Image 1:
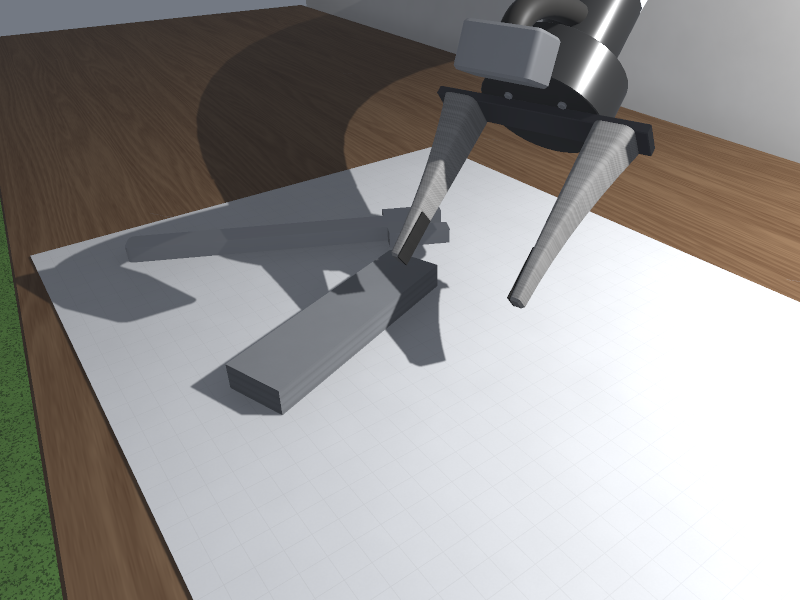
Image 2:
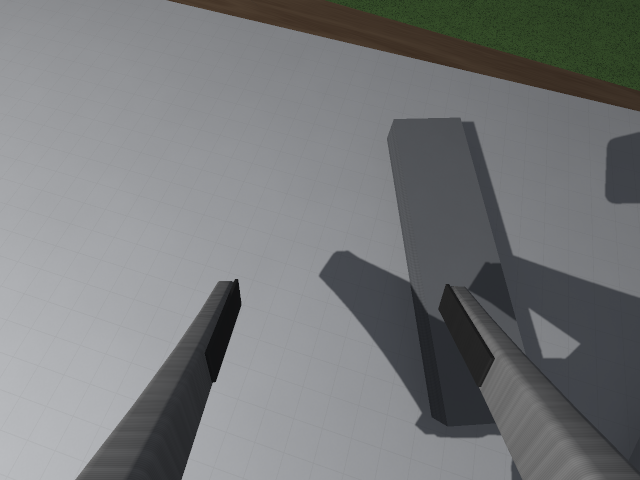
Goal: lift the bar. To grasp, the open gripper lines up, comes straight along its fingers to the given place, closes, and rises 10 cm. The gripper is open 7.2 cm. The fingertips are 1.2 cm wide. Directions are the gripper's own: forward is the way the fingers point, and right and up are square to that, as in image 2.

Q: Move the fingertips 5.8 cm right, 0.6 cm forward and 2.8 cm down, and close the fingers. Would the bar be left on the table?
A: No

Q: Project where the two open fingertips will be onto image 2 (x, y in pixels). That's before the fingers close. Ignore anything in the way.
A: [388, 336] and [555, 339]

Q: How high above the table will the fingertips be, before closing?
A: 1.7 cm

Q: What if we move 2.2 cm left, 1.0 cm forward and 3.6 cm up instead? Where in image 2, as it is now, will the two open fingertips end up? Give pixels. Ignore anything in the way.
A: [166, 182] and [388, 188]

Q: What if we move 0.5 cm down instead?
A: [241, 302] and [437, 307]

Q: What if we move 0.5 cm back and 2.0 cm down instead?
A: [243, 342] and [434, 345]

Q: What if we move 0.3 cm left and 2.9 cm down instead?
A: [240, 348] and [417, 351]

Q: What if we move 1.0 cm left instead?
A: [211, 291] and [413, 295]

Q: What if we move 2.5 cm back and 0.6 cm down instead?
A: [222, 365] and [467, 369]
